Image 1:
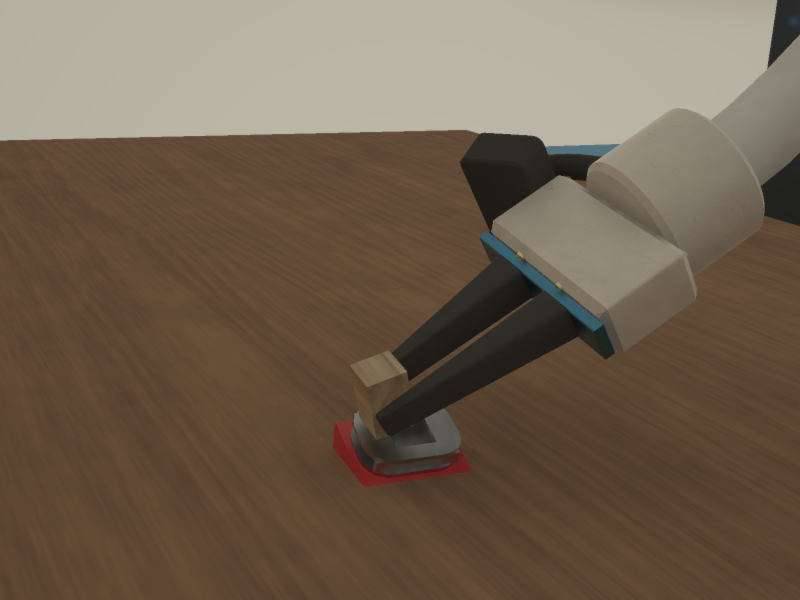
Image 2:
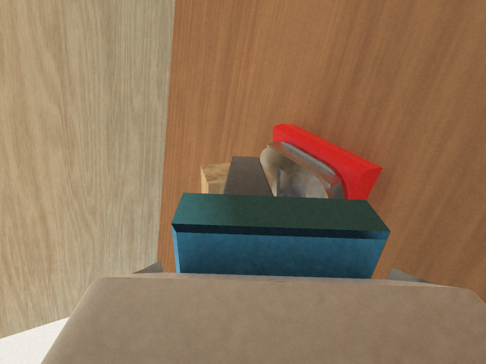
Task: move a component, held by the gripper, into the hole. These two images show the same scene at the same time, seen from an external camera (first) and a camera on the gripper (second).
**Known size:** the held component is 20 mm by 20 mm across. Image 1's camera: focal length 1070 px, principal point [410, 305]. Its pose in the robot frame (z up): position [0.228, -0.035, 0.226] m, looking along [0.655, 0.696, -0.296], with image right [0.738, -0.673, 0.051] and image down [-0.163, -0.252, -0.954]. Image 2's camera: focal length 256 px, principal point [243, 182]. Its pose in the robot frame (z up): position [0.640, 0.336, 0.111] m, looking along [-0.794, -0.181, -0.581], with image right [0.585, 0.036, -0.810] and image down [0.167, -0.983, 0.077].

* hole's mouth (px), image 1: [409, 429]
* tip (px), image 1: [387, 420]
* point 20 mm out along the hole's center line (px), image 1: [416, 398]
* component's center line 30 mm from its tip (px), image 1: [378, 369]
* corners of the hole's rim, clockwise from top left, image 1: [381, 417], [421, 412], [436, 442], [396, 447]
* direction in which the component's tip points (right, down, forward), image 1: [0.12, 0.83, 0.54]
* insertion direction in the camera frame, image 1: [-0.18, 0.80, 0.57]
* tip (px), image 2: [263, 185]
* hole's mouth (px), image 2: [290, 193]
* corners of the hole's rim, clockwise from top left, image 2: [277, 166], [307, 187], [303, 220], [276, 198]
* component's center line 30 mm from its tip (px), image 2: [206, 192]
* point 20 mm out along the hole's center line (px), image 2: [257, 210]
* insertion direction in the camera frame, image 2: [0.84, -0.37, 0.40]
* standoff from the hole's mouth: 7.2 mm
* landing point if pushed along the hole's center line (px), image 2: [274, 180]
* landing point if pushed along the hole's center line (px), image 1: [384, 431]
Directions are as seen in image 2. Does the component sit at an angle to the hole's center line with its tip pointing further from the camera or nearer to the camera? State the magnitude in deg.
nearer, 4.6 deg
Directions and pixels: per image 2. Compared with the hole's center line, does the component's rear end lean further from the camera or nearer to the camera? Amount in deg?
further, 4.6 deg
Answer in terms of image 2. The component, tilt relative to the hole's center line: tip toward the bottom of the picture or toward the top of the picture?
down
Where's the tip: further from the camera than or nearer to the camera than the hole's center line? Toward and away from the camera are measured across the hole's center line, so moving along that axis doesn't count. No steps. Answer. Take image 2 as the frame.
further
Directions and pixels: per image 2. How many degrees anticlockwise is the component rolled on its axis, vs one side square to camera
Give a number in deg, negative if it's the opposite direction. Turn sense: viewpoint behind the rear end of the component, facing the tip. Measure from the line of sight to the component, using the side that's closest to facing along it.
-31.7
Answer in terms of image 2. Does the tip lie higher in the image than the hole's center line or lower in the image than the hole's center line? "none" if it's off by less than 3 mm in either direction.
higher
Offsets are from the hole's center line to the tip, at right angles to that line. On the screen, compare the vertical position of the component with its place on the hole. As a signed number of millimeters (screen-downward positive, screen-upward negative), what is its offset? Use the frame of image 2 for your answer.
-9.5 mm
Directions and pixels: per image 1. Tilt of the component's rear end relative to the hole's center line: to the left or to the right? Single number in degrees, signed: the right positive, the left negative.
-17.5
